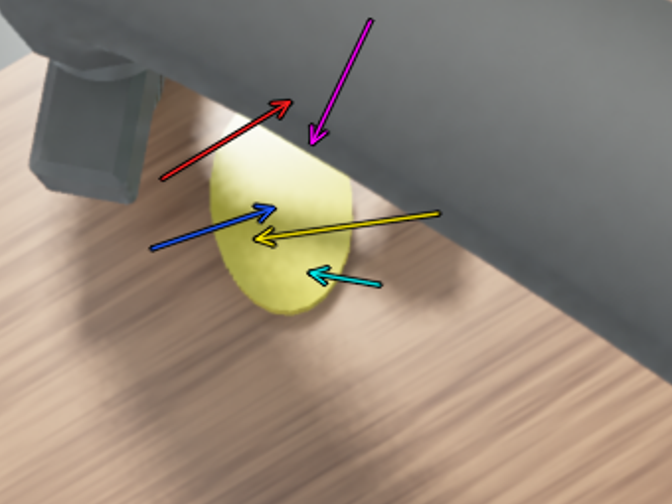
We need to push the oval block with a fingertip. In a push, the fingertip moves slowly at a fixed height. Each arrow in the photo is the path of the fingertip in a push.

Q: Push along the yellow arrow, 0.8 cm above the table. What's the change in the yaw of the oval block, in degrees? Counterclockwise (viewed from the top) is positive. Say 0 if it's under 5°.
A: -35

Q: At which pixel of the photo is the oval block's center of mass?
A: (281, 205)

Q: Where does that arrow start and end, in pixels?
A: From (438, 213) to (256, 239)
